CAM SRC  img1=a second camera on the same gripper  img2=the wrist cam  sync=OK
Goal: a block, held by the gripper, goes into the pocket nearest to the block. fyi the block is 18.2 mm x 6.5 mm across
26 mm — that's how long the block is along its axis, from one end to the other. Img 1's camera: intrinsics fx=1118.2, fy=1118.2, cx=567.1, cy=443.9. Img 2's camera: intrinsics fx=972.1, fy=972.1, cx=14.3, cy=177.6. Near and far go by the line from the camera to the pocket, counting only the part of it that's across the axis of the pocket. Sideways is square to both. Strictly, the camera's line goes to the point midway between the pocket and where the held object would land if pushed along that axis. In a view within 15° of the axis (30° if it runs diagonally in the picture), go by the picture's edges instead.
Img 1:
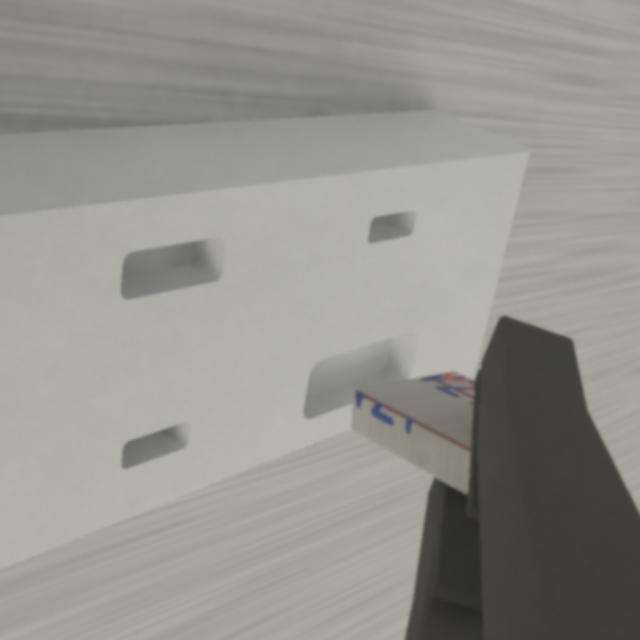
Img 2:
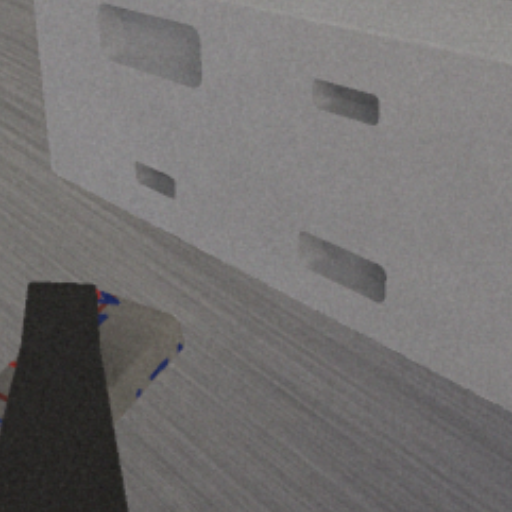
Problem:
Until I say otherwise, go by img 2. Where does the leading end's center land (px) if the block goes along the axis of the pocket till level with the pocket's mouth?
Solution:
(315, 232)
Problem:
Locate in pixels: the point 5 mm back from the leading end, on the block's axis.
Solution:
(116, 335)
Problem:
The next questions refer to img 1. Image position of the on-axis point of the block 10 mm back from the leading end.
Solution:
(452, 423)
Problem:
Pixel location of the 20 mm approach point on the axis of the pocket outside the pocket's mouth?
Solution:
(276, 321)
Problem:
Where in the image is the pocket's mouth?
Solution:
(175, 267)
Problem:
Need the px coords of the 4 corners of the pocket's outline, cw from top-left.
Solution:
(123, 252), (227, 235), (222, 280), (119, 301)
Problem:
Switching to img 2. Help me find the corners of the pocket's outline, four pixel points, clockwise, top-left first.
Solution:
(298, 228), (386, 267), (384, 306), (298, 264)
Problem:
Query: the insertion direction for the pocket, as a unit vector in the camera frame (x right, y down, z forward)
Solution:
[0.84, -0.30, 0.44]
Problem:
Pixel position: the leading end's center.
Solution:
(135, 315)
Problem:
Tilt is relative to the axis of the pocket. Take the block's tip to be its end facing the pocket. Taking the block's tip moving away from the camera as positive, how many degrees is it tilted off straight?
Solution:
5°
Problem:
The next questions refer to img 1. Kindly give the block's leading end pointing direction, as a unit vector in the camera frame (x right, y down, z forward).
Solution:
[-0.70, -0.33, 0.63]
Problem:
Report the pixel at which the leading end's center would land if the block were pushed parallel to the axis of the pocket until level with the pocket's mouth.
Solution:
(201, 289)
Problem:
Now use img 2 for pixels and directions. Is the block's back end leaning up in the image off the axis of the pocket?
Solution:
No
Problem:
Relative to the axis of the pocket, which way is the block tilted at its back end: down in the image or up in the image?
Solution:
Down
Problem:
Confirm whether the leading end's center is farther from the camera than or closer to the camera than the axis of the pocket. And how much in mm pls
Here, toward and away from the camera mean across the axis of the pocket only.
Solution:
Farther, 1 mm
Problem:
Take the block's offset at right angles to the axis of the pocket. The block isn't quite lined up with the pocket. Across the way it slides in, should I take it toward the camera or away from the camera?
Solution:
toward
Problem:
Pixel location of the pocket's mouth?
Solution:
(340, 266)
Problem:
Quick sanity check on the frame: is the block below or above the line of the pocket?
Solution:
Above
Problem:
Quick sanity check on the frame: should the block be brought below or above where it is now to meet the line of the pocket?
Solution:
Below
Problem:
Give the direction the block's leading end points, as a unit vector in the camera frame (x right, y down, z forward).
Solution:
[0.65, -0.53, 0.55]
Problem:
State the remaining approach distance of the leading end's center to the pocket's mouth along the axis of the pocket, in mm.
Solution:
40 mm
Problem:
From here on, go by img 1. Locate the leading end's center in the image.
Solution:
(406, 401)
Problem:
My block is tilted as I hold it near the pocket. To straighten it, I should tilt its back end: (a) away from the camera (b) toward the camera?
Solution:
a
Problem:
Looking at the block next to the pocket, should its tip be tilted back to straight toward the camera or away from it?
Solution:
Its tip should be tilted back toward the camera.
